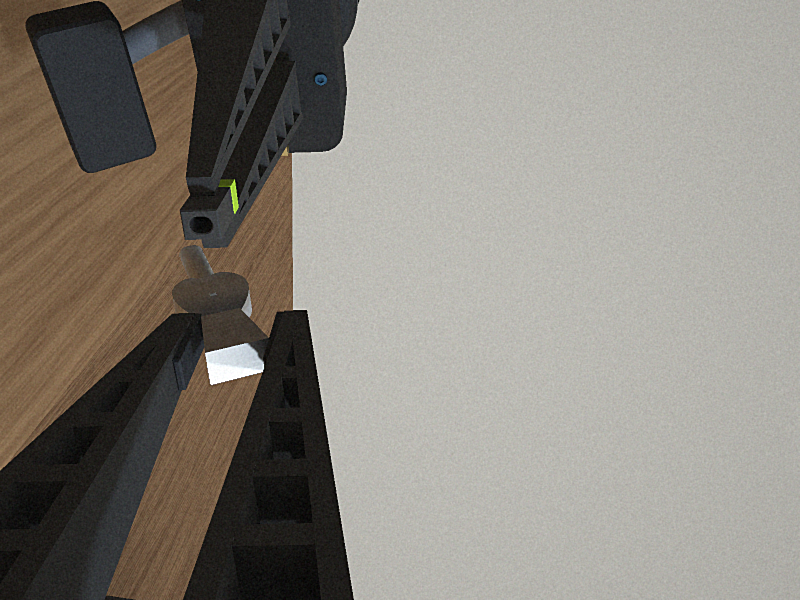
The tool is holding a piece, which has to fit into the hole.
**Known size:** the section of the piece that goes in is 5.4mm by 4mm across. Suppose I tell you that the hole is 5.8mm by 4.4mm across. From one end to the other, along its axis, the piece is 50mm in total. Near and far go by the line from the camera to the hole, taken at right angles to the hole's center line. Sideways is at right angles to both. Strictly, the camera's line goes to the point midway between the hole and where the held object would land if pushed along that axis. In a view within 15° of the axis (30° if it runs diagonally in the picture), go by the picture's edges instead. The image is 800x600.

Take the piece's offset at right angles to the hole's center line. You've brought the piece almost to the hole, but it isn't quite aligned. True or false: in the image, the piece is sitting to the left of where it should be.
False
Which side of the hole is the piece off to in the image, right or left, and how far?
Right, 1.4 mm
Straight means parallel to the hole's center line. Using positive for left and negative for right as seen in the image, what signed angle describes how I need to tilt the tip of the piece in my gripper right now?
-20°
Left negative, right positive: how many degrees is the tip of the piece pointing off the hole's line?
-20°
